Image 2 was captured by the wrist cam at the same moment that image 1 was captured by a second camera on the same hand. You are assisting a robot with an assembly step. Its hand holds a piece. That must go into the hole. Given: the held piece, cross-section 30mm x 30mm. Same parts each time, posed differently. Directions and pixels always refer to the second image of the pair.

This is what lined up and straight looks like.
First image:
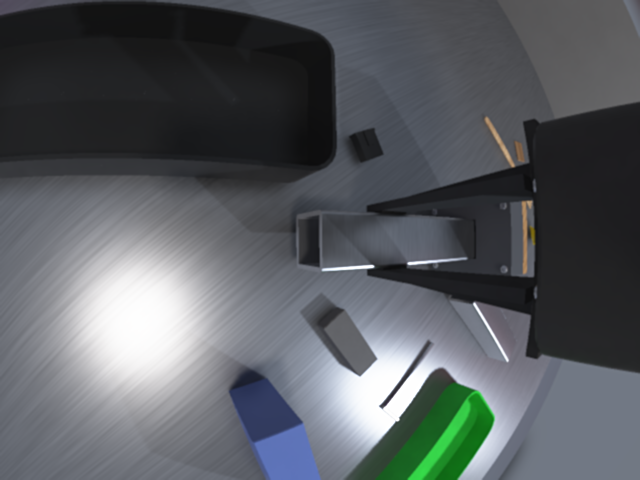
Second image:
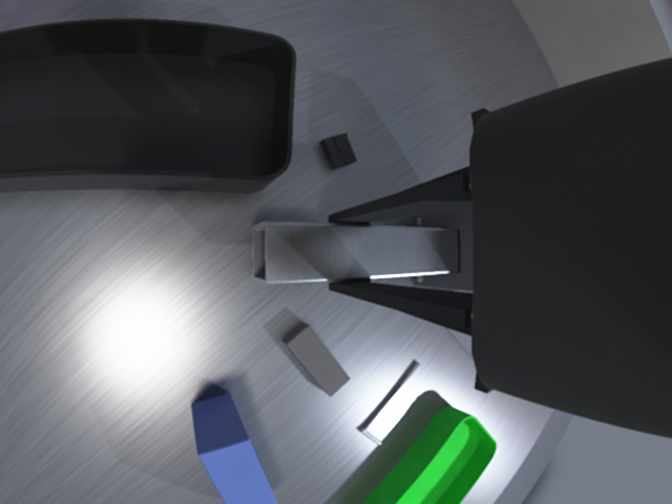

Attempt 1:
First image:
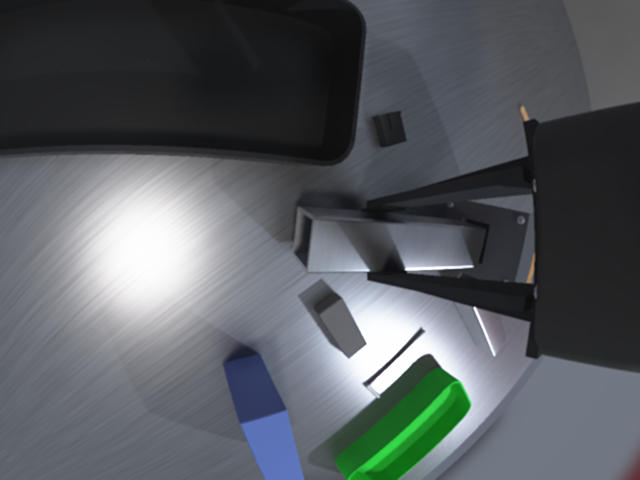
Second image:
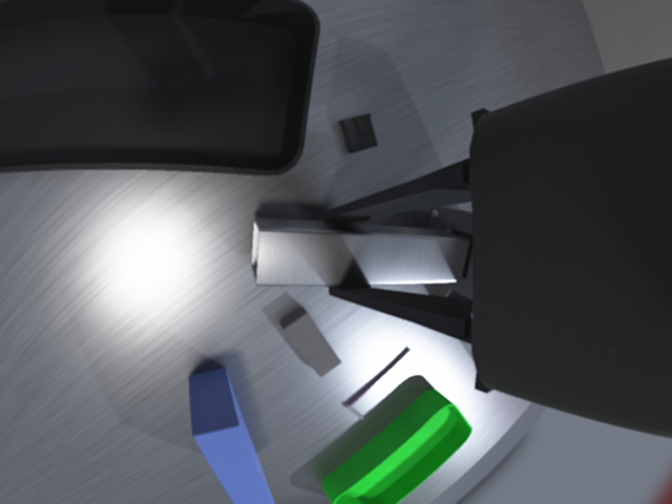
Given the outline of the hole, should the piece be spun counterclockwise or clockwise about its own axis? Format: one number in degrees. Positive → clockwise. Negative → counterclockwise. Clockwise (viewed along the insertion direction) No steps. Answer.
-2
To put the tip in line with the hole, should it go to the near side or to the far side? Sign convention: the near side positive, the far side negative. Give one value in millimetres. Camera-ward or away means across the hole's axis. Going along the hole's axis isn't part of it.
1
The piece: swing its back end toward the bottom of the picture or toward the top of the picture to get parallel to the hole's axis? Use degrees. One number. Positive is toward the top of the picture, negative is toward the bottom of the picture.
-1
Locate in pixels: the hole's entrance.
(454, 251)
